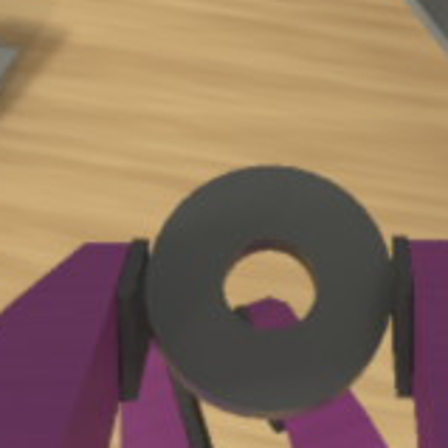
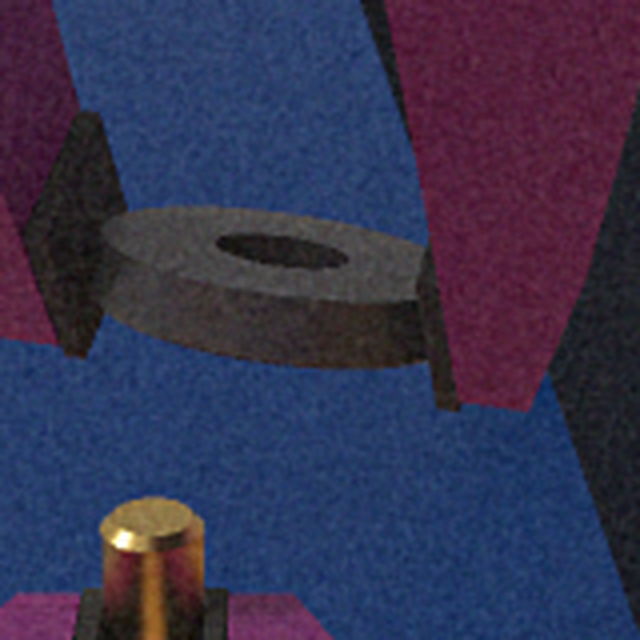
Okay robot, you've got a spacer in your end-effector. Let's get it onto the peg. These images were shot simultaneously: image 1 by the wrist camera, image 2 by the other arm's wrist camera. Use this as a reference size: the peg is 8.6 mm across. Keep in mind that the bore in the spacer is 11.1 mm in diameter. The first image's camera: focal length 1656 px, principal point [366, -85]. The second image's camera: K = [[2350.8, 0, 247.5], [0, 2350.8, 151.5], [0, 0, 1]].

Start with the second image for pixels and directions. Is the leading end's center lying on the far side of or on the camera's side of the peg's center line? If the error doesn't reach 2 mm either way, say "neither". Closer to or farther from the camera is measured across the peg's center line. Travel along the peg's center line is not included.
neither
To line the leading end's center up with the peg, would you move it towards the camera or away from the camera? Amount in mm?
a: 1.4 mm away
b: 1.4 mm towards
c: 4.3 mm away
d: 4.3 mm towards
b
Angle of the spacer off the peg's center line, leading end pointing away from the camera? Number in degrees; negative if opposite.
-8.0
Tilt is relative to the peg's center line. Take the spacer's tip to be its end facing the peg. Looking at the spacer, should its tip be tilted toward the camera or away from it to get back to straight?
away
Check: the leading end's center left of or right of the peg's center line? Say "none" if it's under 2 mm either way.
Right
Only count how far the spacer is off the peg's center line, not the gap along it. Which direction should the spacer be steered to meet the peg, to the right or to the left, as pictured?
It should be steered to the left.
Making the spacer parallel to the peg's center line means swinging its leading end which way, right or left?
Right
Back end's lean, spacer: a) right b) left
a
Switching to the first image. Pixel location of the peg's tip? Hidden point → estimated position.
[205, 343]
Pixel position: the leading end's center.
[268, 295]
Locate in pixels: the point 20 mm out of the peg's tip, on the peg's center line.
[192, 334]
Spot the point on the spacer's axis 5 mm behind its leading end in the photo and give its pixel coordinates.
[270, 284]
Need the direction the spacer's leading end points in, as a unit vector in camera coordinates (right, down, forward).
[-0.09, 0.46, 0.88]
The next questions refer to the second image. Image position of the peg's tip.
[152, 516]
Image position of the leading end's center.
[273, 315]
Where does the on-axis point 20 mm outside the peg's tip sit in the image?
[149, 293]
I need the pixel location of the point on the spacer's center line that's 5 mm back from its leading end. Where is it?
[281, 256]
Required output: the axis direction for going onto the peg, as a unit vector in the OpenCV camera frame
[0.00, 0.95, 0.32]
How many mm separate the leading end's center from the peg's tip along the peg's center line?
17.4 mm
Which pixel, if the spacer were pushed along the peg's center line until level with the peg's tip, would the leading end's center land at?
[272, 508]
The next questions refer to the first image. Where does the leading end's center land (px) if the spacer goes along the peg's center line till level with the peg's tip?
[273, 306]
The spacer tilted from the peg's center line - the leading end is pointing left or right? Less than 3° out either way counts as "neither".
Left
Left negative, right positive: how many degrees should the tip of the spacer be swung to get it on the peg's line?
4.3°
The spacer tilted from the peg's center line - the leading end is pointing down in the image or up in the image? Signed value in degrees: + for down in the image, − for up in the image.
10.1
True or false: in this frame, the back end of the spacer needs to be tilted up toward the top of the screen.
False
